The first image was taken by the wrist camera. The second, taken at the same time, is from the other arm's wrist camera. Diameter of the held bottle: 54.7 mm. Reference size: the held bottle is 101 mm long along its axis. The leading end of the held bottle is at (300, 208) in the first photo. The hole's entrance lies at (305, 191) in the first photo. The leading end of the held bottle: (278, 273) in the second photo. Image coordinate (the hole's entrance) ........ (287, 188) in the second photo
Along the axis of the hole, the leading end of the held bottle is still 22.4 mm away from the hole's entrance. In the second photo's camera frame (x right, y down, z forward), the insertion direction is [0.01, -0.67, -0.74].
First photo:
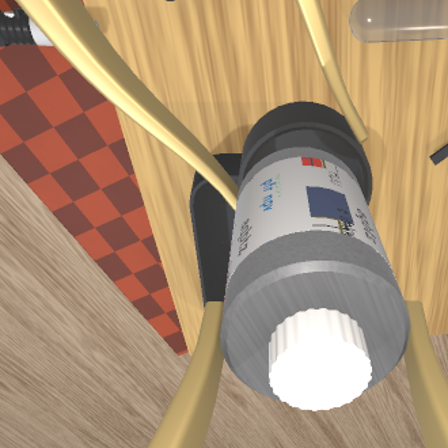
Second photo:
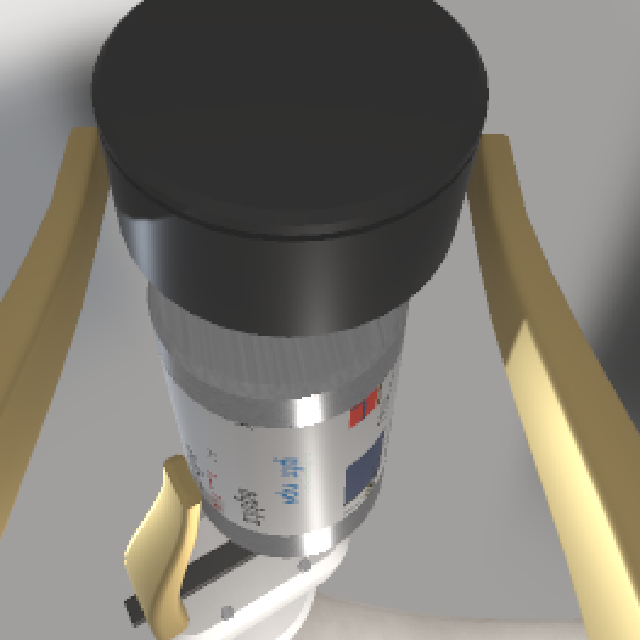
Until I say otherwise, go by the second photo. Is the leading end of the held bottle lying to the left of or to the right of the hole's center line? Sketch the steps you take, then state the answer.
Leading end at (278, 273), hole at (287, 188)
Gap along the axis ≈ 22.4 mm
Pushed straight in, it lands at (278, 205)
Its miss has a component of 8.9 px left
Scale that way ≈ 5.3 px/mm
Offset = 8.9 / 5.3 = 1.7 mm
Final answer: left

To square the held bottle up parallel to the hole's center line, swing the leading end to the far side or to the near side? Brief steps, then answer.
Leading end at (278, 273)
50 mm back along its center line: (283, 392)
If it were straight, that would be at (277, 387)
The difference has a component of 5.2 px to the near side
At about 3.69 px/mm, that's 5.2 / 3.69 = 1.4 mm
Its back end leans asin(1.4 / 50) = 2° that way, so its leading end points to the far side
Final answer: near side

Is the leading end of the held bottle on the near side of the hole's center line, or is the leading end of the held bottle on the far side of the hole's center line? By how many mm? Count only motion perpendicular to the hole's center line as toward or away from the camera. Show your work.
The second photo: leading end at (278, 273), hole at (287, 188)
The first photo: leading end at (300, 208), hole at (305, 191)
Let g be the gap along the axis, d the offset away from the second photo's camera, and s the offset to the right in the second photo
s ≈ -1.7 mm
In the second photo it looks 17.8 mm out along the axis: 0.65 g - 0.76 d - 0.01 s = 17.8
In the first photo it looks 7.0 mm out along the axis: 0.44 g + 0.81 d - 0.39 s = 7.0
Solving: g = 22.3 mm, d = -4.3 mm
Final answer: near side, 4.3 mm

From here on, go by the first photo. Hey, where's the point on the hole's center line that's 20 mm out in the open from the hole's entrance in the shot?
(308, 211)

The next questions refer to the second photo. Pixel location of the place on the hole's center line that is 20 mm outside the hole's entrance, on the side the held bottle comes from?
(286, 250)

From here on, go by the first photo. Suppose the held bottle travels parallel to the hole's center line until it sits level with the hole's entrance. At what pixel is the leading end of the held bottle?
(298, 185)

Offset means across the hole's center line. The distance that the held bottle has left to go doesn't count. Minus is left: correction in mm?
3.5 mm

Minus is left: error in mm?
-3.5 mm
